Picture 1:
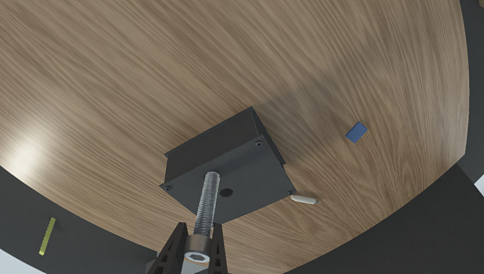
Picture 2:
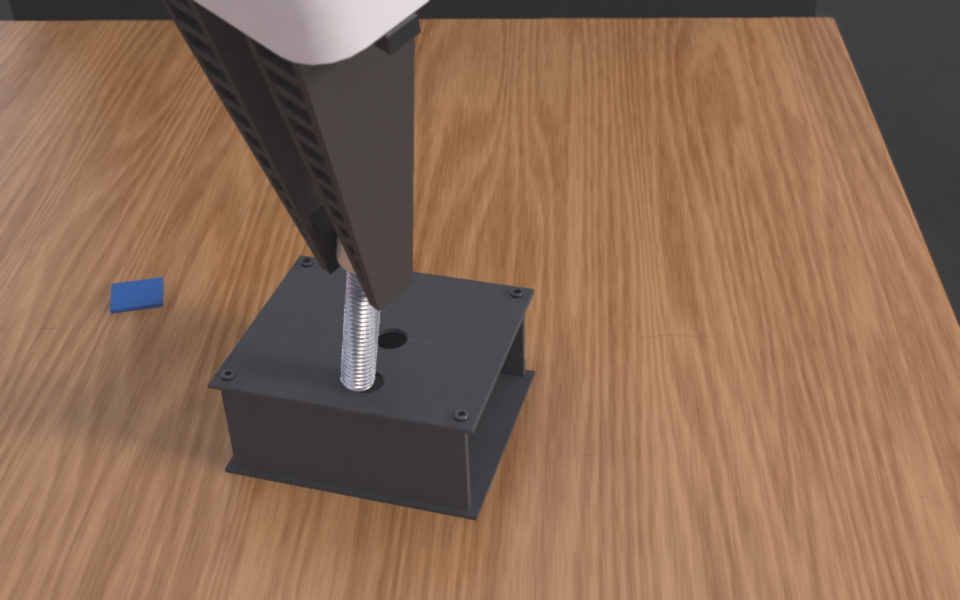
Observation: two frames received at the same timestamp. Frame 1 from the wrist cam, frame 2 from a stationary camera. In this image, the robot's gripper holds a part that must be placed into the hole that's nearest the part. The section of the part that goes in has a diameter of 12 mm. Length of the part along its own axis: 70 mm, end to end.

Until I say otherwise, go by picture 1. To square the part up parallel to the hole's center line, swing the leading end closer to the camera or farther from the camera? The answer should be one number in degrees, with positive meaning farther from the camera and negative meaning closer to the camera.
1
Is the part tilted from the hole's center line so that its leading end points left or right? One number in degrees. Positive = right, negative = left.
11
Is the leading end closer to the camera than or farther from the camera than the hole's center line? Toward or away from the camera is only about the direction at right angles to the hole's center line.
Closer
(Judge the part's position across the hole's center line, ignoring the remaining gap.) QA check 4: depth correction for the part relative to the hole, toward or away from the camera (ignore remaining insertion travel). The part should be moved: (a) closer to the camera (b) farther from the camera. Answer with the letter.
b
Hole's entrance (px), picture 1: (210, 177)
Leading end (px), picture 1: (213, 176)
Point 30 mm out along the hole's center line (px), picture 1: (212, 207)
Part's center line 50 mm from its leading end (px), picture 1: (202, 230)
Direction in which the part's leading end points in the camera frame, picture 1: [0.06, -0.61, 0.79]
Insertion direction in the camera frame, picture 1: [-0.14, -0.60, 0.79]
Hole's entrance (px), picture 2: (366, 381)
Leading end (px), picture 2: (357, 379)
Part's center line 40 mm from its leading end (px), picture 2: (363, 297)
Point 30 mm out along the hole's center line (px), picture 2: (359, 312)
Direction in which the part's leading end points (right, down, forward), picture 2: [-0.11, 0.71, 0.69]
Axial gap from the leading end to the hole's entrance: 1.2 mm
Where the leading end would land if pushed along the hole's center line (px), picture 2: (357, 382)
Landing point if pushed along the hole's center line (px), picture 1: (212, 175)
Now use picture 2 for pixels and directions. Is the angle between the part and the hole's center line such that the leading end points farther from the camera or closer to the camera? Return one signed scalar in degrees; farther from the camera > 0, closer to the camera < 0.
9
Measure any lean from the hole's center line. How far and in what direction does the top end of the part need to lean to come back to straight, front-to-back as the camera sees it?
9° away from the camera
